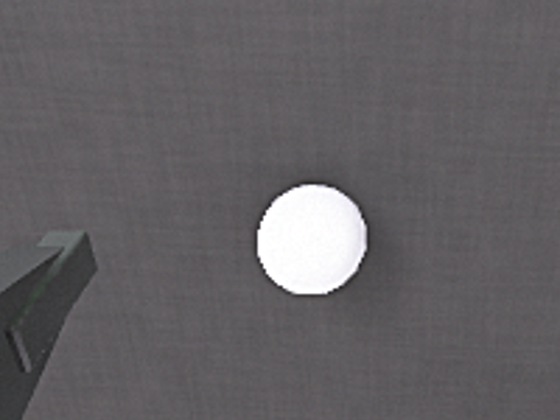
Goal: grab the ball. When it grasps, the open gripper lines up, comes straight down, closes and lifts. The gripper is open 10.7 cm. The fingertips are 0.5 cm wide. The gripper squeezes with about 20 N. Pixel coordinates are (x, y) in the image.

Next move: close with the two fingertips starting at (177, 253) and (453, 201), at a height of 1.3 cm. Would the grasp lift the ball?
Yes
